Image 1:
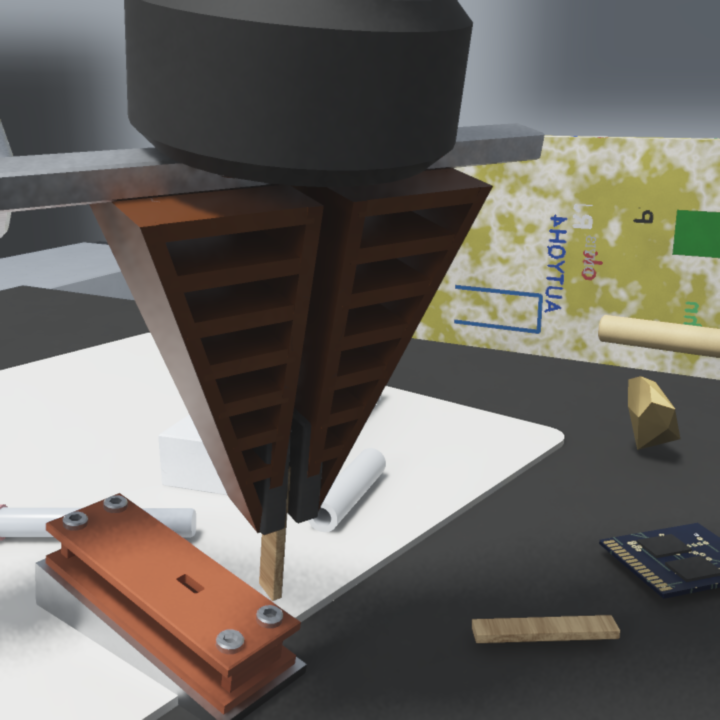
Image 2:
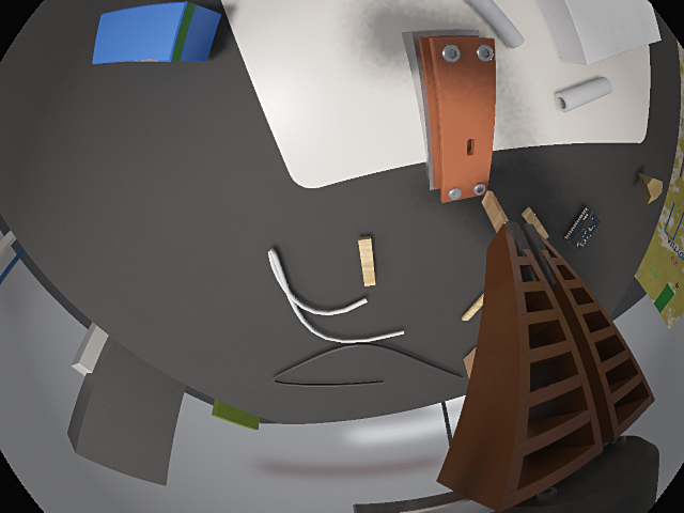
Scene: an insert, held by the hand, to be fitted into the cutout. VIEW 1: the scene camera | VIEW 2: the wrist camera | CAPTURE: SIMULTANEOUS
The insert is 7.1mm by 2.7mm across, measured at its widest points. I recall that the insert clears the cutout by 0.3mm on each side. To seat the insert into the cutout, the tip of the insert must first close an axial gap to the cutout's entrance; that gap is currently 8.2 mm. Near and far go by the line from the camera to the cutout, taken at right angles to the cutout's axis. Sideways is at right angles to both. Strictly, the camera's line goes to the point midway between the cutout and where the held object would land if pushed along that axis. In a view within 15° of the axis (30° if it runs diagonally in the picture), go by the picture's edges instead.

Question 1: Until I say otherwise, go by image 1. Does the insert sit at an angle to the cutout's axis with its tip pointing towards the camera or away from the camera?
away
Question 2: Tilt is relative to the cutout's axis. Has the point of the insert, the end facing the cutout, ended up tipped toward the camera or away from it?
Away from it
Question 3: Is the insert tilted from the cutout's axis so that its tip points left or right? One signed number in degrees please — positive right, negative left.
3.0
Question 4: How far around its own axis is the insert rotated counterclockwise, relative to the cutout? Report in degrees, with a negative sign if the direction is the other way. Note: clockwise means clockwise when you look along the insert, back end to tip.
-16.3
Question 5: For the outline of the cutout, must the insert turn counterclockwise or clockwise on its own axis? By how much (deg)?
counterclockwise, 16.3°
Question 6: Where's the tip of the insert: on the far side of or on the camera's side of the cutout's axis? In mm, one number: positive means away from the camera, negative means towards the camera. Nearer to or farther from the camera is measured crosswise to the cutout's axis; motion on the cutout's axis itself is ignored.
-11
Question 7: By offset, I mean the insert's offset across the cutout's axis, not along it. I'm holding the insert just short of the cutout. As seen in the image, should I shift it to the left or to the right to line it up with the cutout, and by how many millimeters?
To the left, 19 mm
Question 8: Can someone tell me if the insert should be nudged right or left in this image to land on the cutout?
It should be nudged left.
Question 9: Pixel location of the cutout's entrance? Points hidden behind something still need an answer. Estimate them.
x=190, y=583
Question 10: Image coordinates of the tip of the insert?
x=270, y=590
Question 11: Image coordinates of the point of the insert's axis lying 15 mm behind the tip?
x=273, y=541
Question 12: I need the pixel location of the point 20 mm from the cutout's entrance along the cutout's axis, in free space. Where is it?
x=195, y=517
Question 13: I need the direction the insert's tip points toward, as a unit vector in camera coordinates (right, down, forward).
[-0.09, 0.88, 0.47]
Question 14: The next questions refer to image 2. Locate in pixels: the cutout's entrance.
x=470, y=147
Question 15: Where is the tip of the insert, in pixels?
x=486, y=197
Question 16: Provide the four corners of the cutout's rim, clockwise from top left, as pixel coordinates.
x=467, y=139, x=474, y=138, x=473, y=154, x=466, y=155
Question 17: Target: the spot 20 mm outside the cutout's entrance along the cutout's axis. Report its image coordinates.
x=495, y=174
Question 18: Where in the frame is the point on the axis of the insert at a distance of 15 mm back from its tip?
x=499, y=221
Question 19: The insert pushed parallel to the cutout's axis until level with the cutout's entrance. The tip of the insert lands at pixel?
x=478, y=186
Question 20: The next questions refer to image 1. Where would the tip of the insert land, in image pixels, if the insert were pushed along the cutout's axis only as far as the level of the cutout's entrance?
x=267, y=617
